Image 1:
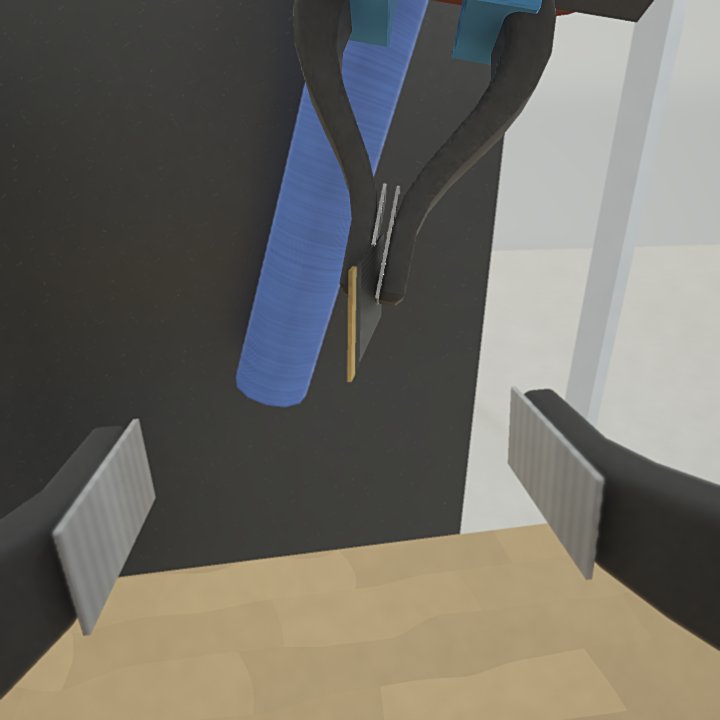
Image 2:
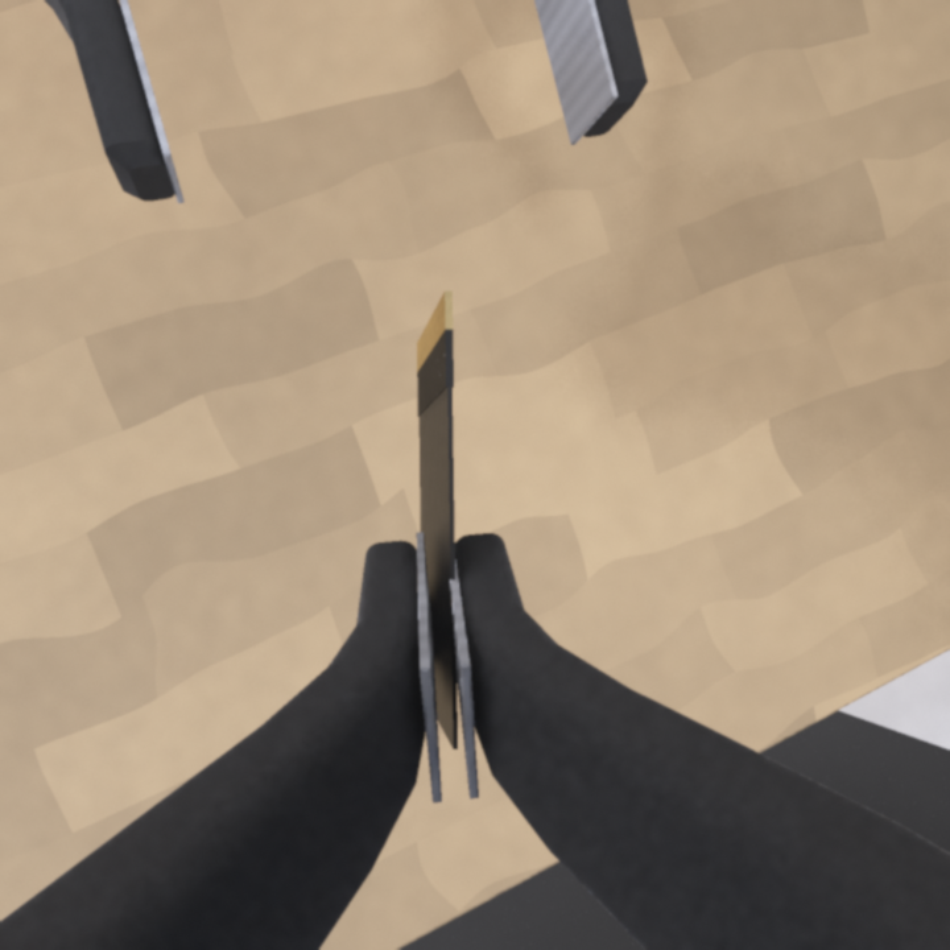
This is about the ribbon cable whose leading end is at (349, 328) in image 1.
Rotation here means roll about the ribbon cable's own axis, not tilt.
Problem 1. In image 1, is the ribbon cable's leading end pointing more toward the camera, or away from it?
Toward
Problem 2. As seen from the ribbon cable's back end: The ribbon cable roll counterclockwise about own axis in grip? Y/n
No
